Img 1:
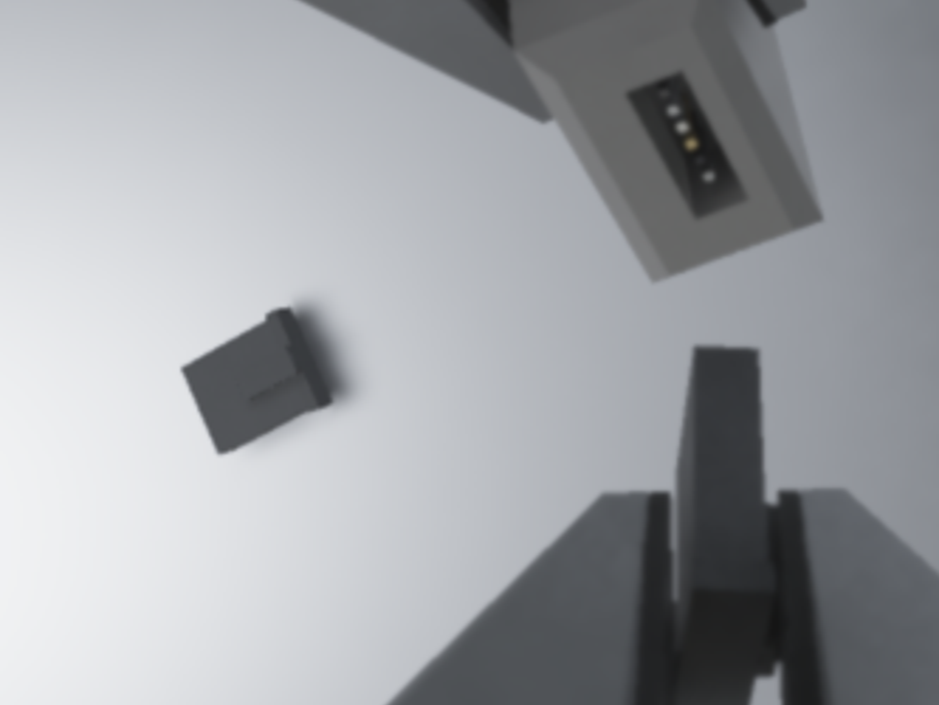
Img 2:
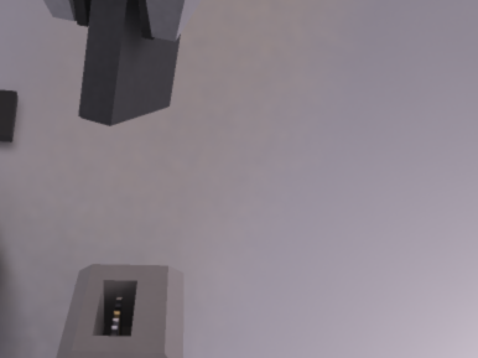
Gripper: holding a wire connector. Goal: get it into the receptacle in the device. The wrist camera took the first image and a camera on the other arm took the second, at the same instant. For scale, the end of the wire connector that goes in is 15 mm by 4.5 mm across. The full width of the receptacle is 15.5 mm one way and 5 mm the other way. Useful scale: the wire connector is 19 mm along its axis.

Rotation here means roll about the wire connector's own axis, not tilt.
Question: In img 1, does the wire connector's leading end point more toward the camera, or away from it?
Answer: away
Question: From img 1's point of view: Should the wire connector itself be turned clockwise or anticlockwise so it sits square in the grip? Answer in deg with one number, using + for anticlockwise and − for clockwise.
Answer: 6
